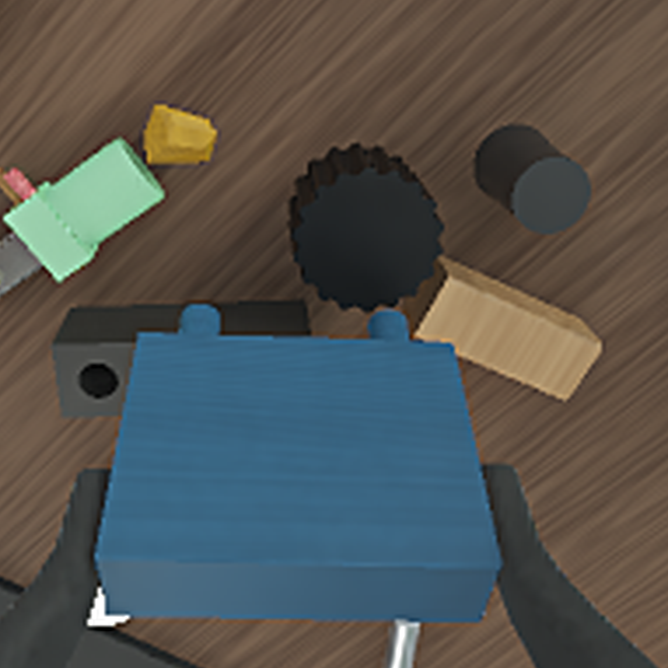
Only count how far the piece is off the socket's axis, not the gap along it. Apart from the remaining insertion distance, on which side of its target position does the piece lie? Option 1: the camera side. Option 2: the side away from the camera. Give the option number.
1
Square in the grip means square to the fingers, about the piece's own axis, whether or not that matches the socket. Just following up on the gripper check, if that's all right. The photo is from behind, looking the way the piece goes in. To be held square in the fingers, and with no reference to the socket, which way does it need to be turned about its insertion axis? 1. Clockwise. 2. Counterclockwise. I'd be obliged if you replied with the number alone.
2
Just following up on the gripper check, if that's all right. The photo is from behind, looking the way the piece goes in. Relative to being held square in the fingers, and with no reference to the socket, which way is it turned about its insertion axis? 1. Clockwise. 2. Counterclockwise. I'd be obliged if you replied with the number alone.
1
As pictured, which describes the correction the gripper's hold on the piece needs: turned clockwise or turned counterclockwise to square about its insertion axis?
It needs to be turned counterclockwise.
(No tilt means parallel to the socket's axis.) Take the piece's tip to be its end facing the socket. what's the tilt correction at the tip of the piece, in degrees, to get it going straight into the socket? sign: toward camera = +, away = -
-17°
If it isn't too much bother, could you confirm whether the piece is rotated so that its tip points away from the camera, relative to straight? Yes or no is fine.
No
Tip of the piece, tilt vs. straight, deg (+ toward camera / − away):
17°
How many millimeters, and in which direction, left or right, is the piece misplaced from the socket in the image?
24 mm, right
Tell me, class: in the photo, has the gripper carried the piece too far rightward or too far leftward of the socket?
It has carried it too far rightward.
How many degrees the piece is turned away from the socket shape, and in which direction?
3° clockwise
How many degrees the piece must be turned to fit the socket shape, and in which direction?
3° counterclockwise
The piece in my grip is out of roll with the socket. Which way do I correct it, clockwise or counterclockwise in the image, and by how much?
Counterclockwise, by 3°.
